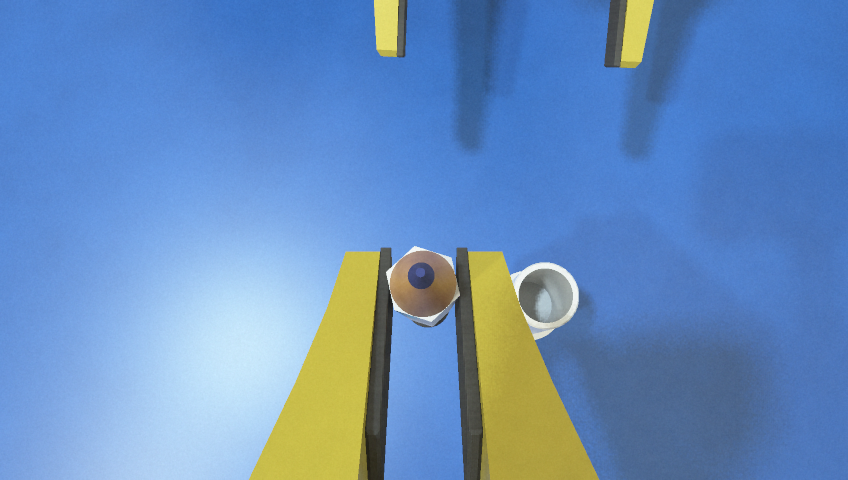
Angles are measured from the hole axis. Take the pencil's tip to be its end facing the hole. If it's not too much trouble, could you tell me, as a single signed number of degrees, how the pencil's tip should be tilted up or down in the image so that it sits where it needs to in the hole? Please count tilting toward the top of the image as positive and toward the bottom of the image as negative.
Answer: -2°
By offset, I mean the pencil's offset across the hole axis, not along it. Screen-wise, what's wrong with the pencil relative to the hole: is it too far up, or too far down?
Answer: It's too far down on the screen.
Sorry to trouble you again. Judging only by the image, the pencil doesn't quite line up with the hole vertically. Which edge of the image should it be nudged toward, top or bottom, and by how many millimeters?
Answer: Top, 5.2 mm
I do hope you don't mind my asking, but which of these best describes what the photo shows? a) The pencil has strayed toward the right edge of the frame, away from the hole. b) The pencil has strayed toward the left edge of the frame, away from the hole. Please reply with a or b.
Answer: b
